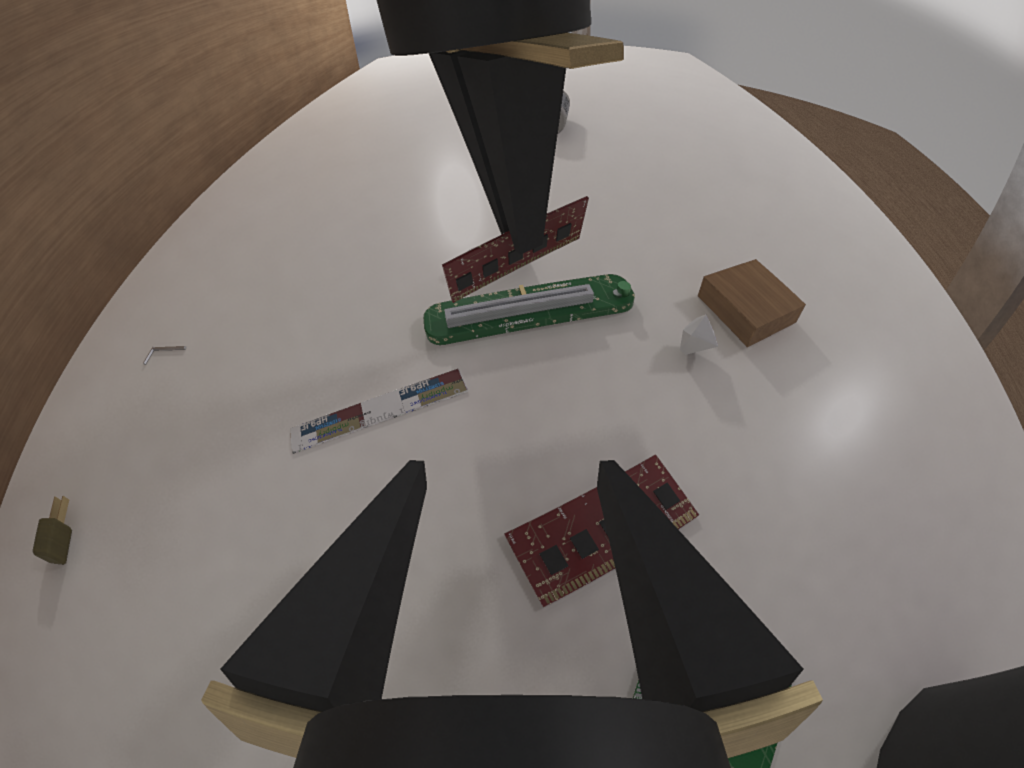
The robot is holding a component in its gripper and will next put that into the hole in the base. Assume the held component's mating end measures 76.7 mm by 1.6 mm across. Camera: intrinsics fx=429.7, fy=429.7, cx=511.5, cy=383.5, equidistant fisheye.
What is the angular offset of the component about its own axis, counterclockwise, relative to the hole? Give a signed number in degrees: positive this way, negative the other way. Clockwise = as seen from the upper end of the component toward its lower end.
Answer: 19
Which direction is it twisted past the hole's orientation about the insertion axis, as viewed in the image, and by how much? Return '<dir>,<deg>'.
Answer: counterclockwise,19
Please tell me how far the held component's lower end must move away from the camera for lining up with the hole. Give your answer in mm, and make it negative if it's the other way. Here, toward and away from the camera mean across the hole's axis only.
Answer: 0.1
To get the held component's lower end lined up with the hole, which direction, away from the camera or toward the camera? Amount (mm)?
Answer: Away, 0.1 mm
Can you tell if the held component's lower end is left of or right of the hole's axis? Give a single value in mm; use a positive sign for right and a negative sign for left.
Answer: 0.0
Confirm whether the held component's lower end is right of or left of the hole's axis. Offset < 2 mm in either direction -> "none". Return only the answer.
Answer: none
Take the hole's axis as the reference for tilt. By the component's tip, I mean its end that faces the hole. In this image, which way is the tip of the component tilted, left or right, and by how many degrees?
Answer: Left, 3 degrees
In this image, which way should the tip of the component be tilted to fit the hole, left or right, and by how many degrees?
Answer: Right, 3 degrees
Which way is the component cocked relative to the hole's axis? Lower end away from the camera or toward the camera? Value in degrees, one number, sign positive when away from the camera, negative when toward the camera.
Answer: 21
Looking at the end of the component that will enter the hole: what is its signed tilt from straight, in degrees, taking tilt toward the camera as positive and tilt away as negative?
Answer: -21°
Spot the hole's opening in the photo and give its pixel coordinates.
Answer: (519,300)
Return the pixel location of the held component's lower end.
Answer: (518,267)
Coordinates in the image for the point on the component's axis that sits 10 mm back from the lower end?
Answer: (518,257)
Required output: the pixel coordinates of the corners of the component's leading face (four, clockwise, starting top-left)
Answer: (454,299), (575,238), (576,240), (456,301)
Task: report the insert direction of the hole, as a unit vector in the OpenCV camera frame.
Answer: [0.05, 0.60, 0.80]
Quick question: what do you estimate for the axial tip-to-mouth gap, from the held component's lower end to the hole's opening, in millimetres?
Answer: 22.8 mm
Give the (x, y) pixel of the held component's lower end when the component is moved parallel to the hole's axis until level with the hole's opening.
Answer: (519,300)
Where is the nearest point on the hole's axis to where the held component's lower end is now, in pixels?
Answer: (517,267)
